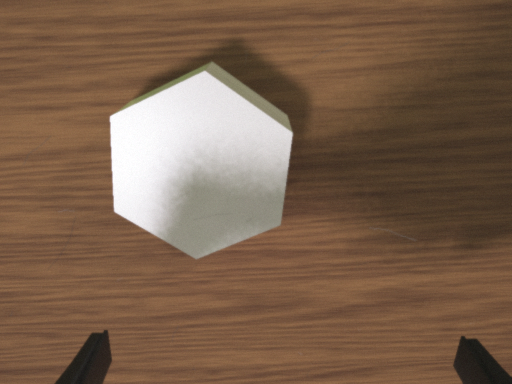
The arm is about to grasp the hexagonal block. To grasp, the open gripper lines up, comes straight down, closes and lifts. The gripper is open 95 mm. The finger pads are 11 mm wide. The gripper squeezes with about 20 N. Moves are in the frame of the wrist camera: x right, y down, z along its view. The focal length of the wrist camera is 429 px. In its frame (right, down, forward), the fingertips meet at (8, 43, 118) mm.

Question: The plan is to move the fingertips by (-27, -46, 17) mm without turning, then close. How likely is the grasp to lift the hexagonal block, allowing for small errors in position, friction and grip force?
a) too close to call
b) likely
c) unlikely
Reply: b
